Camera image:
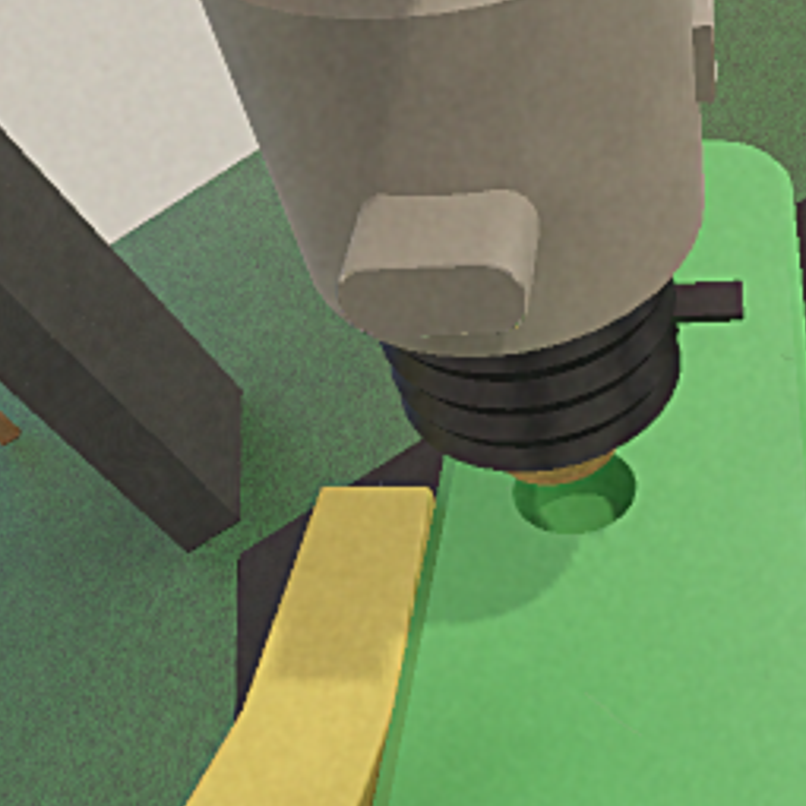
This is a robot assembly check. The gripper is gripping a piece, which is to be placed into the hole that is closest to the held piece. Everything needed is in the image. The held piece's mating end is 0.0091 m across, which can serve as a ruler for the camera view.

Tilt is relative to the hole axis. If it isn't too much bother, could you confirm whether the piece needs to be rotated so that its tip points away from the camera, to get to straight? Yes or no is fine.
No

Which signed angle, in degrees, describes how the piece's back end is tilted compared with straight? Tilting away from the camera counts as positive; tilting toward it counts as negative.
-2°

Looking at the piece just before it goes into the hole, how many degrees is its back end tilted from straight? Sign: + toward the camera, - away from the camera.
+2°

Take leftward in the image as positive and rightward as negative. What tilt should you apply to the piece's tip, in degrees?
3°

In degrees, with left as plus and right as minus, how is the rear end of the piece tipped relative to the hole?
+3°

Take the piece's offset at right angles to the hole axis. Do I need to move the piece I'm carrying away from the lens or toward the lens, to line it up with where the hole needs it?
I need to move it away from the lens.

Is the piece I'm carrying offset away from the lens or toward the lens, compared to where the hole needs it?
It's offset toward the lens.
